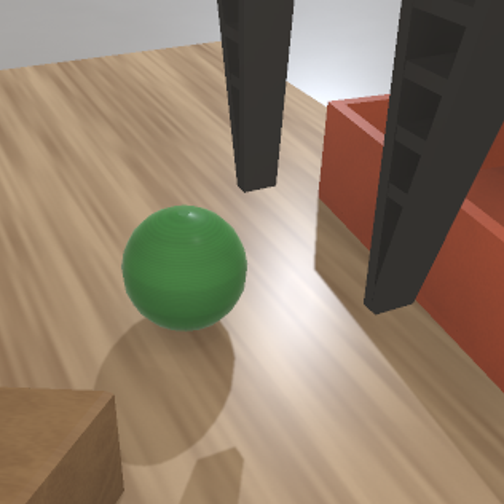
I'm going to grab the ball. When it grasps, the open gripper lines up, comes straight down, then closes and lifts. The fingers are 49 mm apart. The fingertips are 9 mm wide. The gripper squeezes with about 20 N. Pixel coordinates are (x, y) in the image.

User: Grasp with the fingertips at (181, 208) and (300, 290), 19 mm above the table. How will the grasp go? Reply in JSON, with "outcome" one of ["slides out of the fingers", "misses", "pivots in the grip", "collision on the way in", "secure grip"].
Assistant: {"outcome": "slides out of the fingers"}
